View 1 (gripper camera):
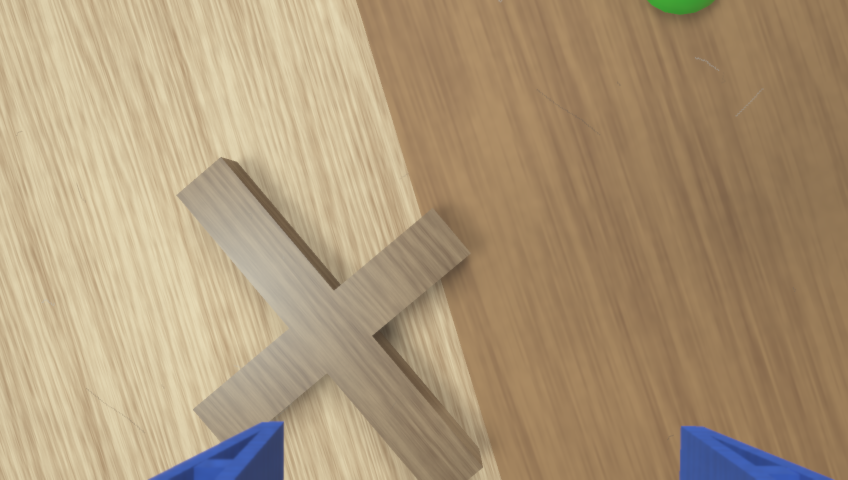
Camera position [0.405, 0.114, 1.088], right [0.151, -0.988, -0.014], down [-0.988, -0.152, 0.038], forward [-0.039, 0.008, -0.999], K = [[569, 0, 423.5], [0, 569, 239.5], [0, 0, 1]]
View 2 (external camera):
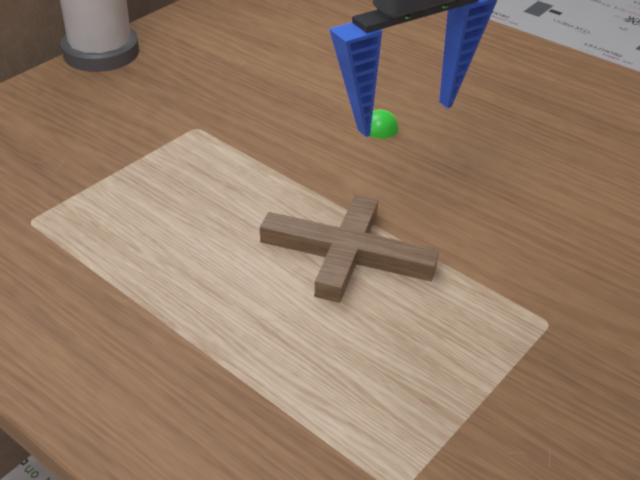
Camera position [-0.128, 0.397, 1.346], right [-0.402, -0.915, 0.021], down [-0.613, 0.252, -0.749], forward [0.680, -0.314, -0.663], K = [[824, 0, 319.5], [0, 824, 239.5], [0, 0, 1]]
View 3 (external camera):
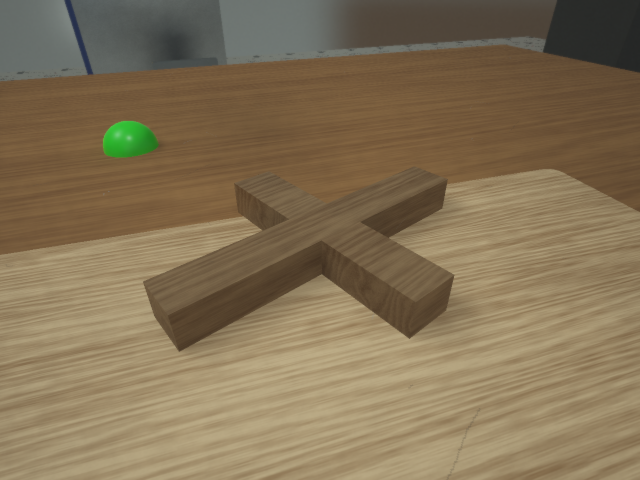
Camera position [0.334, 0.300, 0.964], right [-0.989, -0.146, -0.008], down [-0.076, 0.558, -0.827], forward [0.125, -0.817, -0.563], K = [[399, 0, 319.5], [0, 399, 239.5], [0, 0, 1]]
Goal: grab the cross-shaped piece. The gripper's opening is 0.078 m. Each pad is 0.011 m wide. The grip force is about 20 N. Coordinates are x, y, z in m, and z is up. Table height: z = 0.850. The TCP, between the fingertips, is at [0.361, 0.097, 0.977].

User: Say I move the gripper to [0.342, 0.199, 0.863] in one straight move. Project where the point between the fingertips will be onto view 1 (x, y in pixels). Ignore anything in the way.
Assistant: [198, 342]

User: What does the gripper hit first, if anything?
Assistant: The cross-shaped piece

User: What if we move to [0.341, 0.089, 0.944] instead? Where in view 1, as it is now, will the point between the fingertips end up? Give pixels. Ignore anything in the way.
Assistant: [487, 477]

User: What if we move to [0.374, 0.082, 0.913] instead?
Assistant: [517, 333]
